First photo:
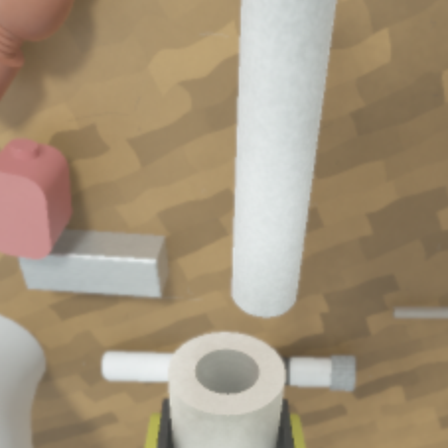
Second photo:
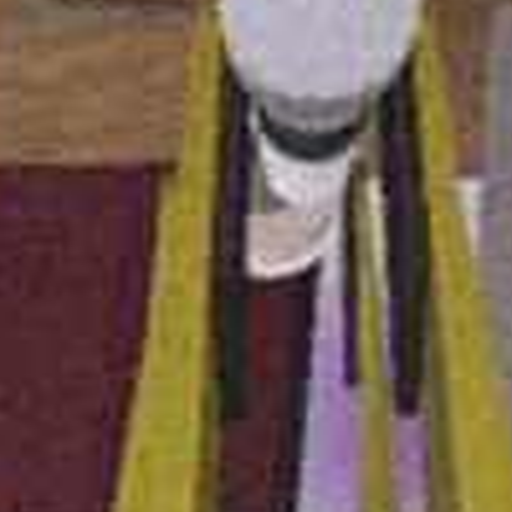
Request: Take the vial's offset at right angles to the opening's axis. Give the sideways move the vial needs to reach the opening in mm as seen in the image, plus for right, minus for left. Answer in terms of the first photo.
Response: -7 mm
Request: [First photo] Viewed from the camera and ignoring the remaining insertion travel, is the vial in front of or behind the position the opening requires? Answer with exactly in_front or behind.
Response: in_front
